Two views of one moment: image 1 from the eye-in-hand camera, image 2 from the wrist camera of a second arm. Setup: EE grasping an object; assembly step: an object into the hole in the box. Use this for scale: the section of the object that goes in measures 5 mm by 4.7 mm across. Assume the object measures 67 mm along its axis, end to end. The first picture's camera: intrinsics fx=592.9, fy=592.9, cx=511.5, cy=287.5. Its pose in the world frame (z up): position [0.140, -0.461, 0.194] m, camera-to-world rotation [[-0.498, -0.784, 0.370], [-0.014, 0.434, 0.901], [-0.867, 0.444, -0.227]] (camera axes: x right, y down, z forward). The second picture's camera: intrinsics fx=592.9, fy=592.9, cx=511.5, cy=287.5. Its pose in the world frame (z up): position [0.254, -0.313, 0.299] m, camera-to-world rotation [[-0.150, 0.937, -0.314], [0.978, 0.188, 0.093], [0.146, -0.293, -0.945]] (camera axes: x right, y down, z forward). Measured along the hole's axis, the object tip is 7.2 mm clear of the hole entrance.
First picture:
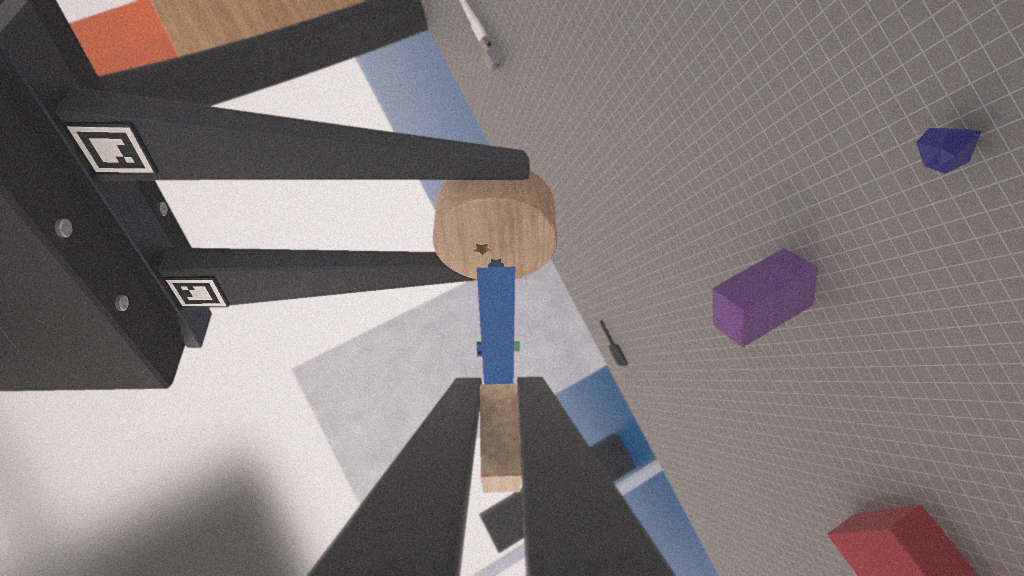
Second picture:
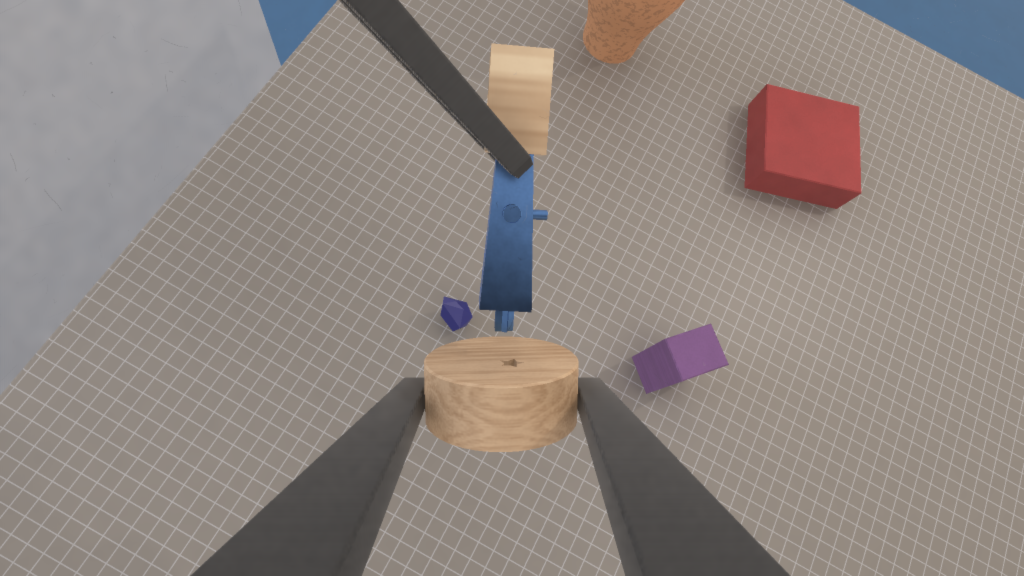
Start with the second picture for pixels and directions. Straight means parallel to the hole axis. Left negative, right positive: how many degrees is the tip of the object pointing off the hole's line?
-3.7°
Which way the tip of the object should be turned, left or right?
It should be turned to the right.
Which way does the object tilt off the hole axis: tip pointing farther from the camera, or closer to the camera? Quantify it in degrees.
closer, 1.6°
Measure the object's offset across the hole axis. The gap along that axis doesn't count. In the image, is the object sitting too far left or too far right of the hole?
Left
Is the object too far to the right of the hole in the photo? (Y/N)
N
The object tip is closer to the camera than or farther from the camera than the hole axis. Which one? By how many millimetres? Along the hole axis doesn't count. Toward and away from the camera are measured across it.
farther, 4.3 mm
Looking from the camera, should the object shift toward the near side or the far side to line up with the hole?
Near side
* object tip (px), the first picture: [495, 262]
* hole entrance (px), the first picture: [482, 249]
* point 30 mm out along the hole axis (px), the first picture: [480, 327]
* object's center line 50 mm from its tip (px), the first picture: [499, 417]
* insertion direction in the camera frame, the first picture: [-0.01, -0.80, 0.60]
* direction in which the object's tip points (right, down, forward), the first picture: [-0.03, -0.83, 0.55]
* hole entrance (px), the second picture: [511, 362]
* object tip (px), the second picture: [502, 330]
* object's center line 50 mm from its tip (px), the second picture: [516, 127]
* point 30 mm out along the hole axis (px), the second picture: [511, 243]
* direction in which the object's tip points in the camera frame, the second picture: [-0.07, 0.98, 0.18]
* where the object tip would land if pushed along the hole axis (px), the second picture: [502, 357]
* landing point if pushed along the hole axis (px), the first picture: [496, 244]
